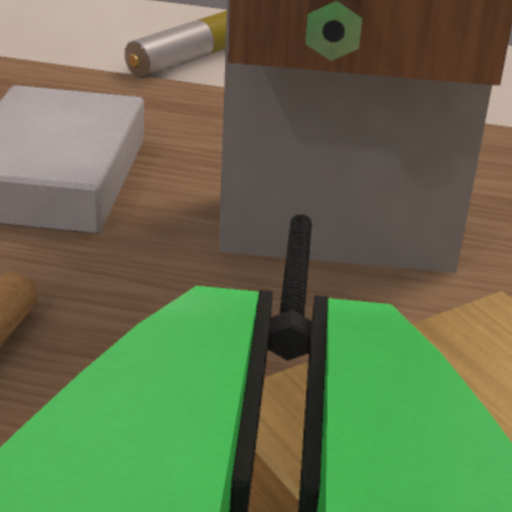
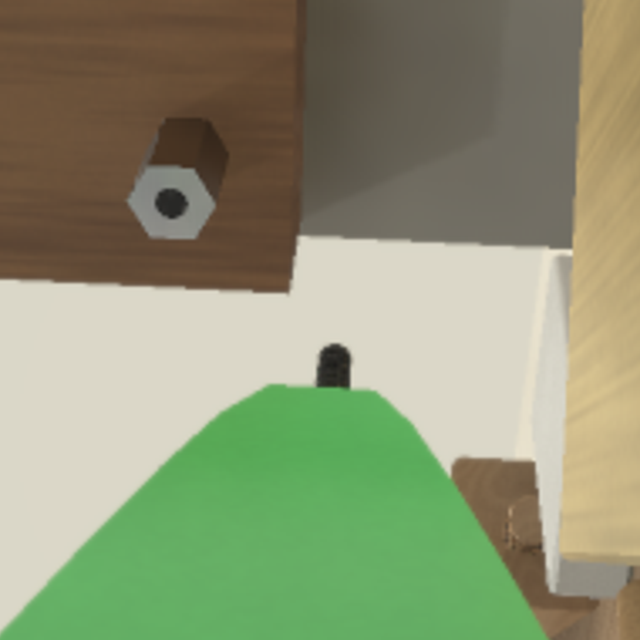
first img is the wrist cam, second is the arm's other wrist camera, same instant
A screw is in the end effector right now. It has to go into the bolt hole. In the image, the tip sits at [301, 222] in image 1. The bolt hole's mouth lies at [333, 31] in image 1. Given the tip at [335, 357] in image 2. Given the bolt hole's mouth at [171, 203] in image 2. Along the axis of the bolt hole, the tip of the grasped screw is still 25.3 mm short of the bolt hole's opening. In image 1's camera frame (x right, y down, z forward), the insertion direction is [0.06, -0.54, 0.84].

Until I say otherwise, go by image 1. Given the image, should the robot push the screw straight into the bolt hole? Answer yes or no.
No. Shift the screw 2.4 mm to the right and 17.7 mm toward the viewer. Then push it straight in.
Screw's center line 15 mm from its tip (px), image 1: [294, 285]
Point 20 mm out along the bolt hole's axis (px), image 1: [330, 84]
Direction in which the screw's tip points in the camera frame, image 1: [0.07, -0.55, 0.83]
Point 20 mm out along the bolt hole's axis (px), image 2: [141, 296]
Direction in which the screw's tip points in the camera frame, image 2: [0.06, -0.55, 0.83]
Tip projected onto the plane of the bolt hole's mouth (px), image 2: [346, 231]
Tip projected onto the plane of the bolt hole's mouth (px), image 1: [308, 140]
